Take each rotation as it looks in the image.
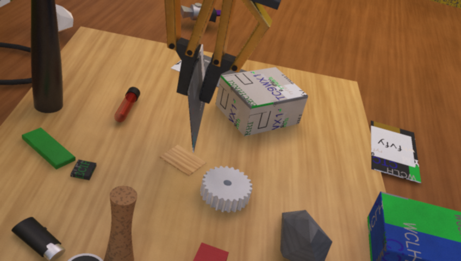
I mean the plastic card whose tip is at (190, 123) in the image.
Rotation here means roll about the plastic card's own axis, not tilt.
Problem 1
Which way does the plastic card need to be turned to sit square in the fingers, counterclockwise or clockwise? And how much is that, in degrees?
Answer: 17.2 degrees clockwise
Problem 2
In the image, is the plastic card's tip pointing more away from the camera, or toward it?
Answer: toward
